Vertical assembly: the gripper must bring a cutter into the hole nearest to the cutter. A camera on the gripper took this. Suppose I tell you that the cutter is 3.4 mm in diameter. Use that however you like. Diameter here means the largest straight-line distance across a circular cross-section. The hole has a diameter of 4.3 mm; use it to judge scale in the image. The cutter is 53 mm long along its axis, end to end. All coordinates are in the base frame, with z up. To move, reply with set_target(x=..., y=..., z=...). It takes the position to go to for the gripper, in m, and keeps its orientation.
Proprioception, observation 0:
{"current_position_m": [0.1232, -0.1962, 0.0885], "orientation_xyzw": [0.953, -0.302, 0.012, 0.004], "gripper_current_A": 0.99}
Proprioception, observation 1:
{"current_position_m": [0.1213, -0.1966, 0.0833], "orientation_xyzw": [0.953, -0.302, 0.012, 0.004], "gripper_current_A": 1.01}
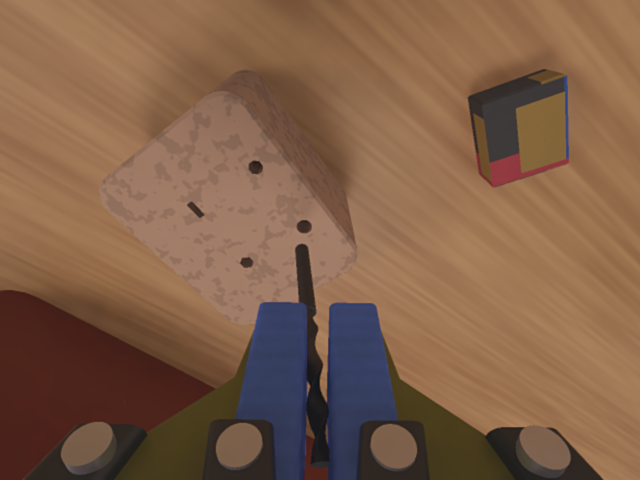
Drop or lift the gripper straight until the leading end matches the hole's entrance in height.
set_target(x=0.1213, y=-0.1966, z=0.0729)
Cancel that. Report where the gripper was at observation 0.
[0.1232, -0.1962, 0.0885]
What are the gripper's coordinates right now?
[0.1213, -0.1966, 0.0833]
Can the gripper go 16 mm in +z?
set_target(x=0.1213, y=-0.1966, z=0.0993)
